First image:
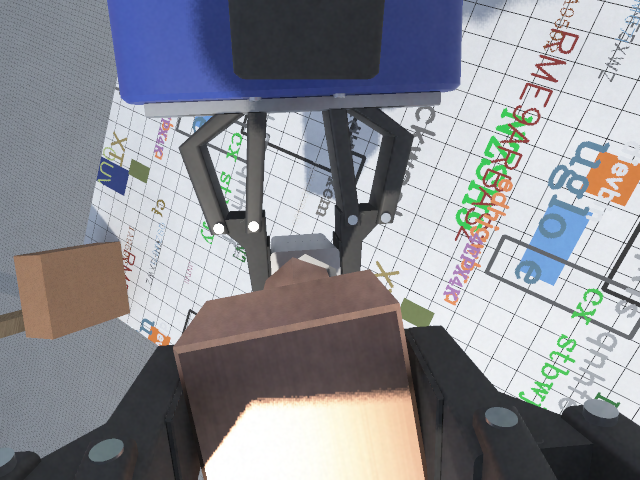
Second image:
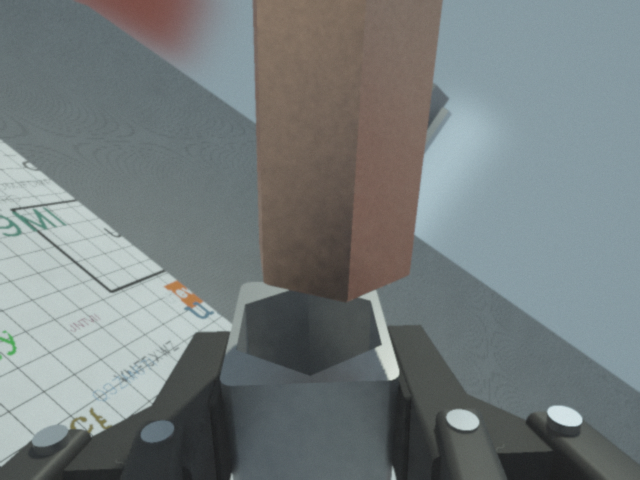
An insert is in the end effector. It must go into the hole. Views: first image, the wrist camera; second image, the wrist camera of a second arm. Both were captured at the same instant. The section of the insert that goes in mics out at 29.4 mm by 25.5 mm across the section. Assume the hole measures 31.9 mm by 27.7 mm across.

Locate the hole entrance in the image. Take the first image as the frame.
(307, 288)
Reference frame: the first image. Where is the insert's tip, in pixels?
(299, 290)
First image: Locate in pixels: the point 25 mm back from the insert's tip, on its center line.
(300, 306)
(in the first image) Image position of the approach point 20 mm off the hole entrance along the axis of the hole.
(310, 299)
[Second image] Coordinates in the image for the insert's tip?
(330, 263)
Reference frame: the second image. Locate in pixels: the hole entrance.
(308, 323)
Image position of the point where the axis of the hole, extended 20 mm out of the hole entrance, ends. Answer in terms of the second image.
(306, 233)
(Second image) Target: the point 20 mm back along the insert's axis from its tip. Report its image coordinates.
(334, 157)
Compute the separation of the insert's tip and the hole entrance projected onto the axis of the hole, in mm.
15.1
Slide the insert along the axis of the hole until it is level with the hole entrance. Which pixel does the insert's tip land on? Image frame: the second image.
(330, 330)
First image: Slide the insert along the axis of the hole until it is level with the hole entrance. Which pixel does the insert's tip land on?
(297, 283)
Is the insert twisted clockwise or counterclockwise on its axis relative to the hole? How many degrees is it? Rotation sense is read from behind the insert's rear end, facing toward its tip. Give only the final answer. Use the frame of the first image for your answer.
7° counterclockwise
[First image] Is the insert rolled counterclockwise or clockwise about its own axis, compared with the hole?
Counterclockwise
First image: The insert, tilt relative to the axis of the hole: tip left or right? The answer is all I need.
Right
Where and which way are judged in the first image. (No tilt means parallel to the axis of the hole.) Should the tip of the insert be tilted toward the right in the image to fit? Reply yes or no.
no
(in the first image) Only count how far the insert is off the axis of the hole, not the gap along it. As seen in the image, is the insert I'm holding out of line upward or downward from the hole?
upward
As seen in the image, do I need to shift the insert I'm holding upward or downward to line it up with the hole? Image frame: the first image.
downward
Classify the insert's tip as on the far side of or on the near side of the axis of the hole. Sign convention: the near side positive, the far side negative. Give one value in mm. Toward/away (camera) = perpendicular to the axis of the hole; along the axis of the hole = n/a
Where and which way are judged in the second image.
+2.8
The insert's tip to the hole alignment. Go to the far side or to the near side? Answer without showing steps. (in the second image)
Far side
